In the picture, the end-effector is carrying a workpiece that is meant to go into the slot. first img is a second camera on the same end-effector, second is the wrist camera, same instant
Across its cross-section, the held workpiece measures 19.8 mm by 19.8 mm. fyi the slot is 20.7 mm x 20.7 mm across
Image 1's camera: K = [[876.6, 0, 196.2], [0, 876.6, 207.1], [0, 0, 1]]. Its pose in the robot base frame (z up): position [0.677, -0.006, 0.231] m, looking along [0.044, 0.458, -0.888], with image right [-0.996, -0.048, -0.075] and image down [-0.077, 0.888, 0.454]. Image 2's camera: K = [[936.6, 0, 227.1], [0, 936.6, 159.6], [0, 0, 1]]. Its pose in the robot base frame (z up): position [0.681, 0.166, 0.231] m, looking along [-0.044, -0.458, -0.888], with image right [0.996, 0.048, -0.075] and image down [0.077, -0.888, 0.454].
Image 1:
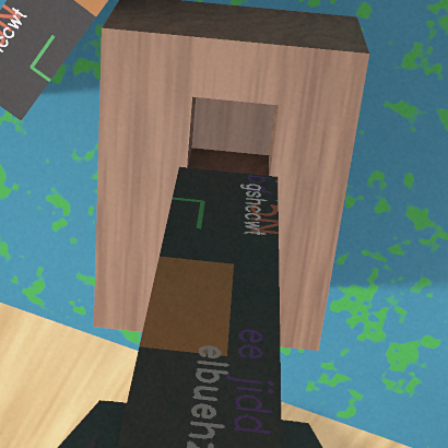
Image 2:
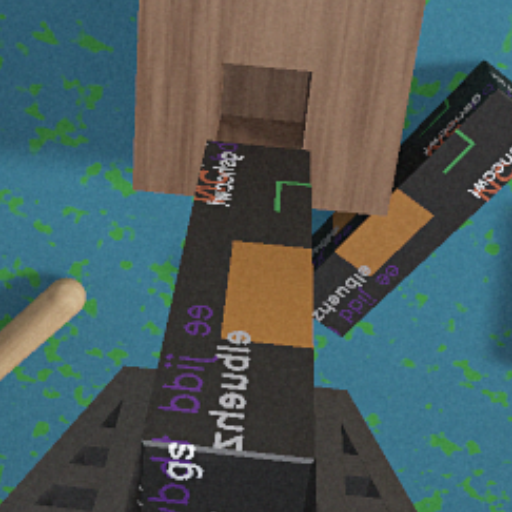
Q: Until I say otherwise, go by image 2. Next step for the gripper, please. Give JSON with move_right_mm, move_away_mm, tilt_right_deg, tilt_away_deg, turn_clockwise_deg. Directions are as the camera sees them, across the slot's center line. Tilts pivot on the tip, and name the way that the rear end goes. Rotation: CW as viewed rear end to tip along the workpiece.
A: {"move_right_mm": 0.0, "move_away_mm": 0.0, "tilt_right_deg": 0, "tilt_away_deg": 0, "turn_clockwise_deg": 0}
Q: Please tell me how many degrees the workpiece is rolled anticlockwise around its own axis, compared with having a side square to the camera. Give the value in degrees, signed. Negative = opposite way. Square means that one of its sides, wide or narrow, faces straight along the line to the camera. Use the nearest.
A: 0
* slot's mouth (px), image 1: (231, 141)
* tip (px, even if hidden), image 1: (224, 214)
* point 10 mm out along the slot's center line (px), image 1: (229, 157)
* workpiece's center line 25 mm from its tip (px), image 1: (217, 279)
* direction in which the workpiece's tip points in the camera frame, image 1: [0.08, -0.46, 0.88]
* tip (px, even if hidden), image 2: (254, 190)
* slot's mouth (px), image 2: (262, 108)
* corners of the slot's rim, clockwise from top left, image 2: (221, 62), (312, 71), (302, 153), (214, 144)
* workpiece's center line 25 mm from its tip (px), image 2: (247, 259)
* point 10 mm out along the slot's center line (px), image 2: (260, 127)
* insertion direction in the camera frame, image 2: [0.07, -0.45, 0.89]
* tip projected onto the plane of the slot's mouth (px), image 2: (262, 108)
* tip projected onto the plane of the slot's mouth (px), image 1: (231, 141)
